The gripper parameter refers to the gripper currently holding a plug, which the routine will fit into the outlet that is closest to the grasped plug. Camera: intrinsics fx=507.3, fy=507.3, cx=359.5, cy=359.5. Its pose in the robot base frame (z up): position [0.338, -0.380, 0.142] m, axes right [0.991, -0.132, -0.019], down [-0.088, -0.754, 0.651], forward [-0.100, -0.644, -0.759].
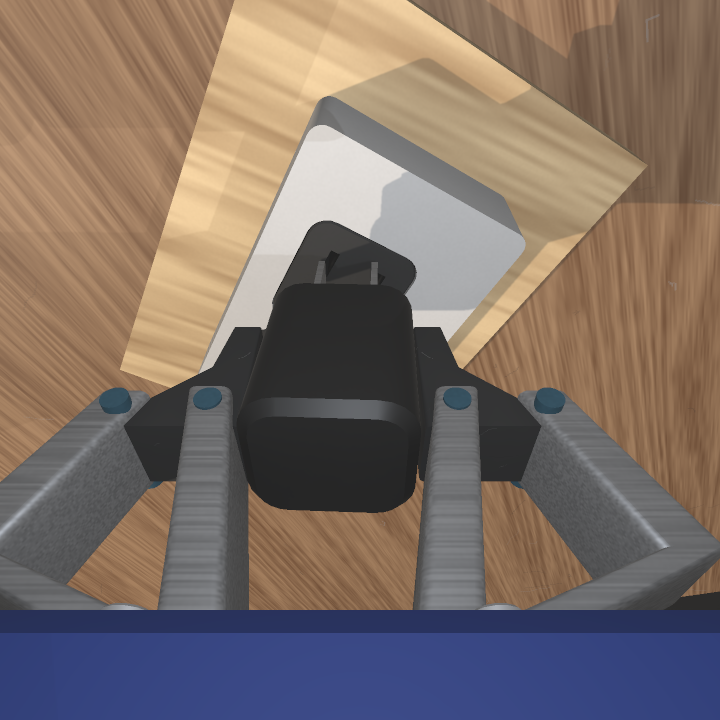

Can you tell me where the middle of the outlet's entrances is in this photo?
(342, 290)
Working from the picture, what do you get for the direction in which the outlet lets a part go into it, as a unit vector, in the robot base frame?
[0.00, 0.00, -1.00]
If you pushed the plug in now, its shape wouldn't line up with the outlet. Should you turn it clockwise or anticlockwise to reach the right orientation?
Turn it clockwise.
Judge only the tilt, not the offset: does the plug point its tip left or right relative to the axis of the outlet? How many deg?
1 degree right
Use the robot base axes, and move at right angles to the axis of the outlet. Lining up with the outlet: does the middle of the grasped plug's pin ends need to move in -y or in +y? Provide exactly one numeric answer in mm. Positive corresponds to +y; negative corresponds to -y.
-0.2
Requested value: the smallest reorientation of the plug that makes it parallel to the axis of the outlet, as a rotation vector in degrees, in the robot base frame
[2, 1, 0]
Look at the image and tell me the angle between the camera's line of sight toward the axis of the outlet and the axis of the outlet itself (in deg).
33
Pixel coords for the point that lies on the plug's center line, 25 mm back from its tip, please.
(342, 350)
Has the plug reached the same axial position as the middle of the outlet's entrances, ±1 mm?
Yes
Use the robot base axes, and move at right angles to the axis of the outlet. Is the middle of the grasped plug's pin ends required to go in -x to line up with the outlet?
Yes
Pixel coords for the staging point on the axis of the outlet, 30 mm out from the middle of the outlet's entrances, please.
(336, 369)
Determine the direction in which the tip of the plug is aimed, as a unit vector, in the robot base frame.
[0.02, -0.04, -1.00]
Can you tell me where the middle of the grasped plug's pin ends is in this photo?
(348, 290)
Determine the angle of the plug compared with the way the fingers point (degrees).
5
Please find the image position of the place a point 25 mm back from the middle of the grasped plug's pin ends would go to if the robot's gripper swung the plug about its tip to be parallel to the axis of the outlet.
(344, 354)
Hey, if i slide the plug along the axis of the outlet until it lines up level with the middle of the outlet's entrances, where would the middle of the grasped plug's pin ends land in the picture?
(348, 289)
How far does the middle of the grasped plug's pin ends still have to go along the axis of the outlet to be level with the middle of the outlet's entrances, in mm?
0.6 mm
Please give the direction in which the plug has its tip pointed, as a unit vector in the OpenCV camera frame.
[0.04, -0.62, 0.78]
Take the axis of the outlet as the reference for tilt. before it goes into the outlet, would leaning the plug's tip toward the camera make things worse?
no
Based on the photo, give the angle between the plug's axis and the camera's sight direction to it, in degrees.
31
